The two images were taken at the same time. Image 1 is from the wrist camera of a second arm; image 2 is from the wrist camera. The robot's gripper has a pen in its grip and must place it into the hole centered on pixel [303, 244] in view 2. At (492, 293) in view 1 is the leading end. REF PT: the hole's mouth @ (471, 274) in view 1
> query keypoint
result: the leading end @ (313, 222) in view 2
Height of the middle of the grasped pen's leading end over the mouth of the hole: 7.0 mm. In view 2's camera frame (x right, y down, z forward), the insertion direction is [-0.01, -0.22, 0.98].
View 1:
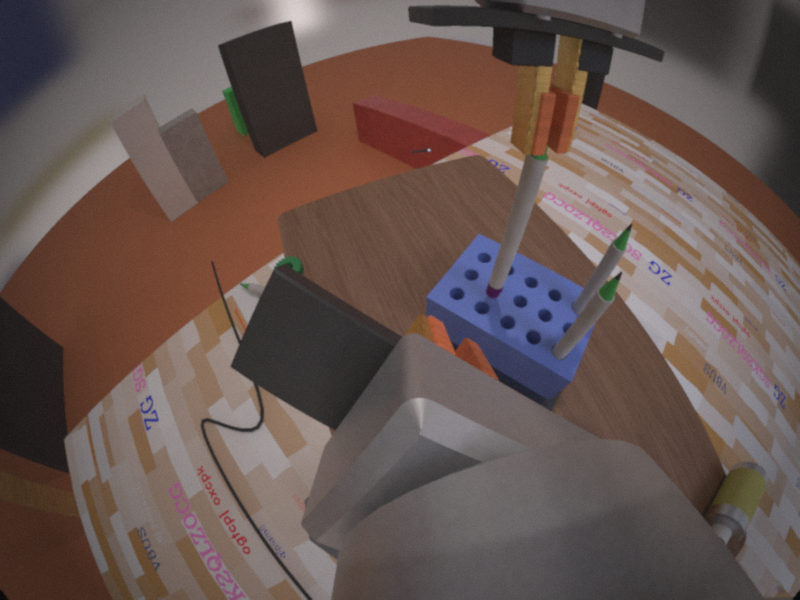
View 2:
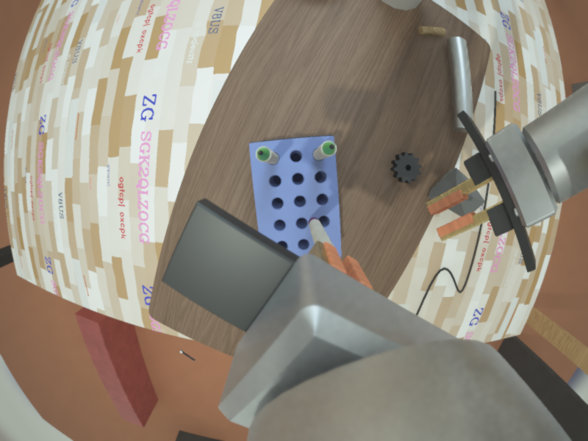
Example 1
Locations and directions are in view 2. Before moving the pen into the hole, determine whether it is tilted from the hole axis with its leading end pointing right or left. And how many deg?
1° left
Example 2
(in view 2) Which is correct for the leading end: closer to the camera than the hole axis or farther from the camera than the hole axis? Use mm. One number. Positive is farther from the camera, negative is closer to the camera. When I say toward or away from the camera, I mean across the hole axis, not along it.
-21.3
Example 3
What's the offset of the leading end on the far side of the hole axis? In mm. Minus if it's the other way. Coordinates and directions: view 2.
-21.3
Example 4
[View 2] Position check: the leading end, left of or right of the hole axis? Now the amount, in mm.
13.5 mm right
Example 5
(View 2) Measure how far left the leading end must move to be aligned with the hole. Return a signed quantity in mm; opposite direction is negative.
13.5
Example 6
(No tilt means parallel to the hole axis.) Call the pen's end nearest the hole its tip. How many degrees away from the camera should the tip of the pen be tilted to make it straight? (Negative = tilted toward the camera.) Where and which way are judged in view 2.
-2°
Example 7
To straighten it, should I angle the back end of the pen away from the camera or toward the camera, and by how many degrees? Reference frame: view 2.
Away from the camera, 2 degrees
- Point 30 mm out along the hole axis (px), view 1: (476, 247)
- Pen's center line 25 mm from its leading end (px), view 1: (500, 271)
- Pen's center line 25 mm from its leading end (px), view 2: (316, 227)
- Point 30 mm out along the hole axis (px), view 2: (304, 255)
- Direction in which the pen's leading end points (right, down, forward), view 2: [-0.01, -0.17, 0.98]
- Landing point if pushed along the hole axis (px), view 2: (313, 220)
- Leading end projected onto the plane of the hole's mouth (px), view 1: (490, 298)
